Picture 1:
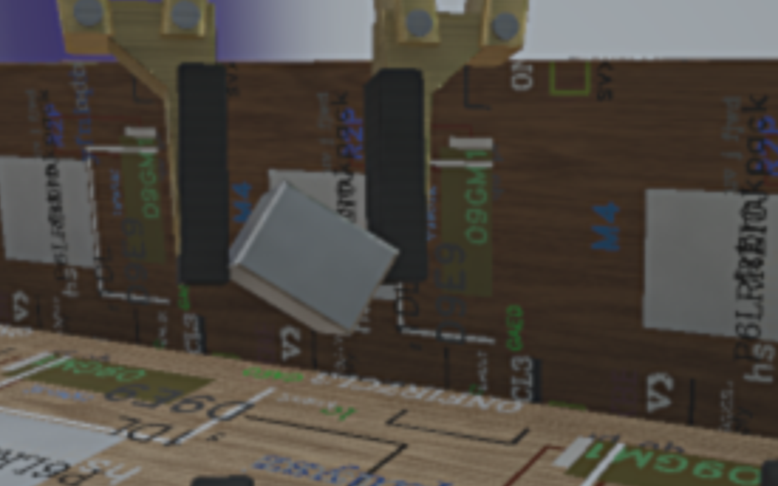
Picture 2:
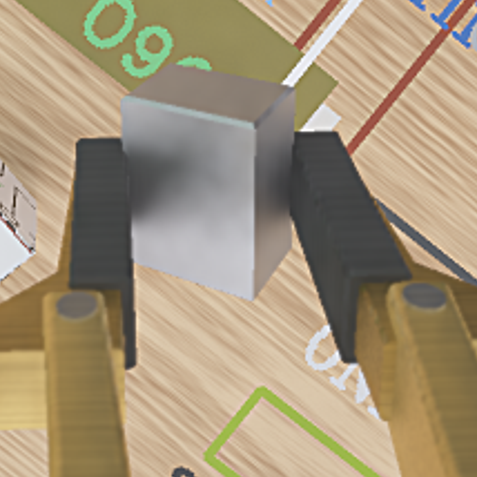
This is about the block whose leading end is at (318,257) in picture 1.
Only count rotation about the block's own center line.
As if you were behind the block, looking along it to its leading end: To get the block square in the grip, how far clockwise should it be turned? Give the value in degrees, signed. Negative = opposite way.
32
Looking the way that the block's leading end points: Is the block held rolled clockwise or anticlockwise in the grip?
anticlockwise
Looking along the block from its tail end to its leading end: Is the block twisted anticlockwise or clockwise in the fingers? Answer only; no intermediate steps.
anticlockwise
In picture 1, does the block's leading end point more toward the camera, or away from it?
toward
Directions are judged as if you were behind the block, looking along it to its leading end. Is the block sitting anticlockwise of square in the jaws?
yes
